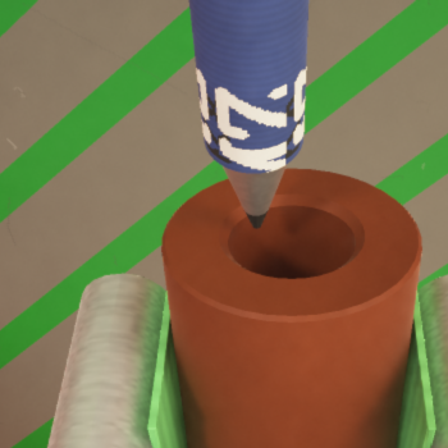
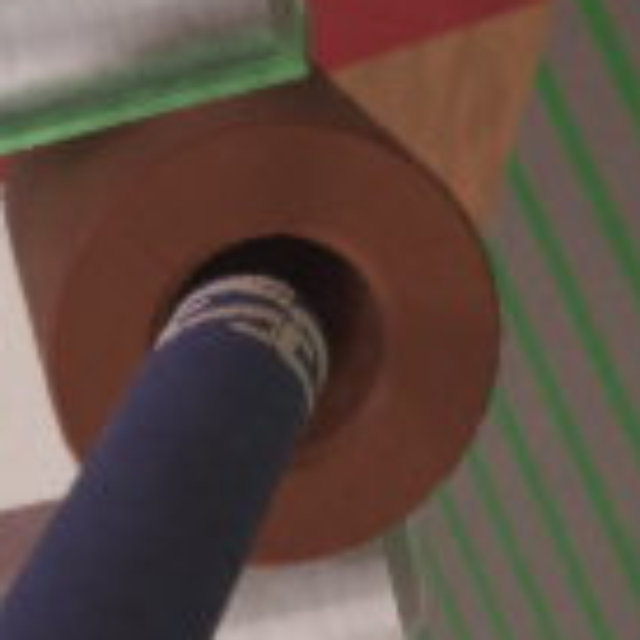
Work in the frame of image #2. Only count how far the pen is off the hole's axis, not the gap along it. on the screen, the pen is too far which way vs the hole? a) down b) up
b
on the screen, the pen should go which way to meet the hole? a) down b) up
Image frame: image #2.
a
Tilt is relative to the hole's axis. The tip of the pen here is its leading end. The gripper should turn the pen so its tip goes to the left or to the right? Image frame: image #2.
So the tip goes to the left.
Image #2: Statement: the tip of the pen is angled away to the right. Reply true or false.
true
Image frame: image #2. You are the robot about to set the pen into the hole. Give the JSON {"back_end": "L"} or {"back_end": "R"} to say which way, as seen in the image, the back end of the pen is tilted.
{"back_end": "L"}
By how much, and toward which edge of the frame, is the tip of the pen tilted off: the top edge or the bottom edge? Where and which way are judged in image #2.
5° toward the top edge
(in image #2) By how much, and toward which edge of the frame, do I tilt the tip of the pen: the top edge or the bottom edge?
5° toward the bottom edge
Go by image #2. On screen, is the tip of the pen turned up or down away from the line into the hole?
up
